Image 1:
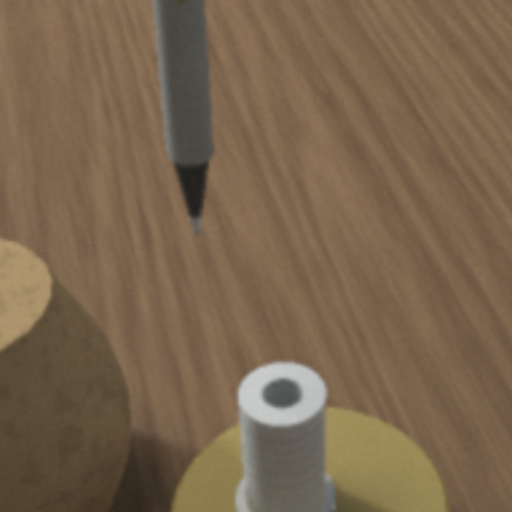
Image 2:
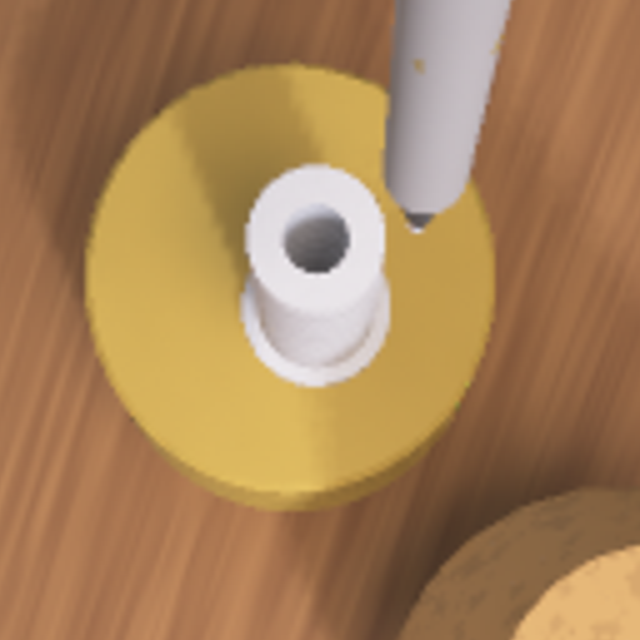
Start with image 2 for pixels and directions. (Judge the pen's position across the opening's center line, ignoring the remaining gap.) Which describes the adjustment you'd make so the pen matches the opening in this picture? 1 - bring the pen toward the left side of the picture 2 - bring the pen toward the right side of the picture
1
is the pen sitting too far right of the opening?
yes
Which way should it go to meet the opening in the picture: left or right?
Left
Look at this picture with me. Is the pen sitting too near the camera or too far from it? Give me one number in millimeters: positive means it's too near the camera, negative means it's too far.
+9 mm
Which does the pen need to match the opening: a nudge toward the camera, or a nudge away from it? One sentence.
It needs a nudge away from the camera.
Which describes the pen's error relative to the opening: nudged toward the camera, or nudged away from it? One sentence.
It's nudged toward the camera.
